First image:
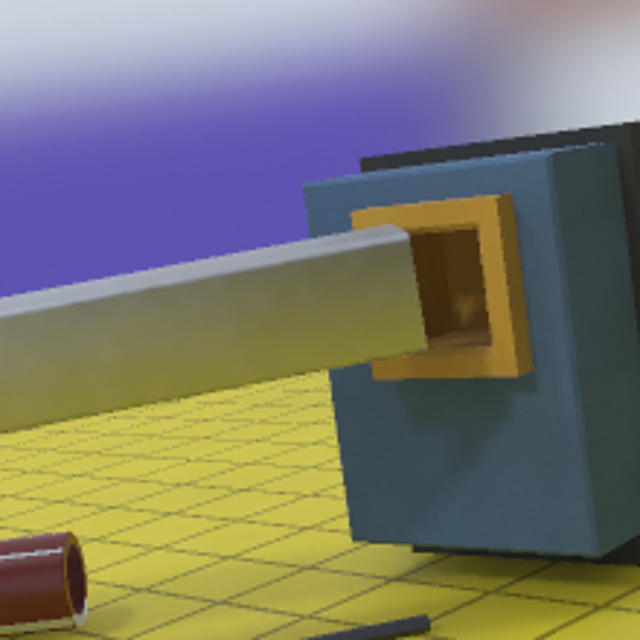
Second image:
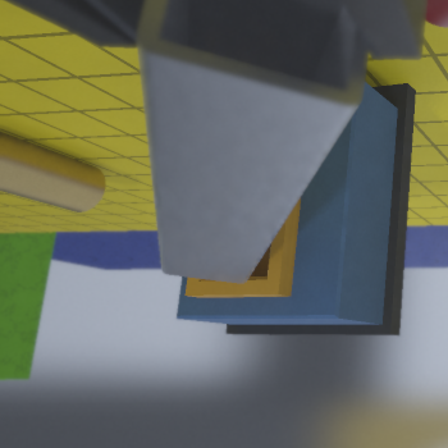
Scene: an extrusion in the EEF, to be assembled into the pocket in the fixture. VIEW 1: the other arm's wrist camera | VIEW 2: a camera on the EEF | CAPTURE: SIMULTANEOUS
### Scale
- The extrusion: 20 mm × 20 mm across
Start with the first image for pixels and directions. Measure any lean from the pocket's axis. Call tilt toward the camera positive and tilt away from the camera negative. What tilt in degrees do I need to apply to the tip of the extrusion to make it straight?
-46°
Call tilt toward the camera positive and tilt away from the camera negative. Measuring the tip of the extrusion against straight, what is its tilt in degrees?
+46°
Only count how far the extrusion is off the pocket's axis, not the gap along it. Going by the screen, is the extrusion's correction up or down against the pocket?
The correction is down on the screen.
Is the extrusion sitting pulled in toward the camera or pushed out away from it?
Pulled in toward the camera, 1.1 mm.
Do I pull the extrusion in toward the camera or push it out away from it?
Push it out away from the camera, 1.1 mm.
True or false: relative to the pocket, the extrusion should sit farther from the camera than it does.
True
